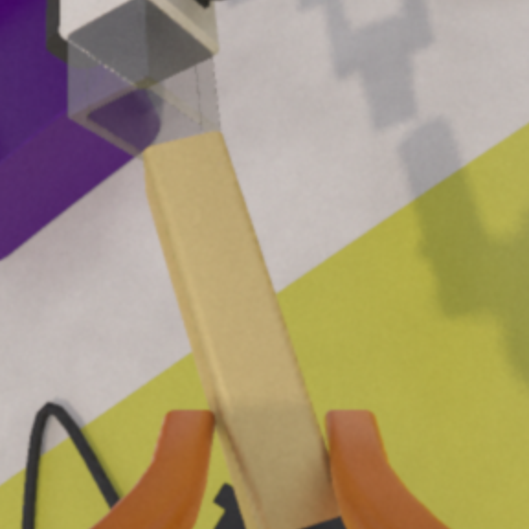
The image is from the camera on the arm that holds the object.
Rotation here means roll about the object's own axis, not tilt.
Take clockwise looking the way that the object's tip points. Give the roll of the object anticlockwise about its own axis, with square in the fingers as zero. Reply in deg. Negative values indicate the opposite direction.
-7
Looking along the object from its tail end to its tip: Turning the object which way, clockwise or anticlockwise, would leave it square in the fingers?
anticlockwise
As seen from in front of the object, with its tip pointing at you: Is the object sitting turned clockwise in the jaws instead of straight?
no
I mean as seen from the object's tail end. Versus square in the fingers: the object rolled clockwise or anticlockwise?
clockwise
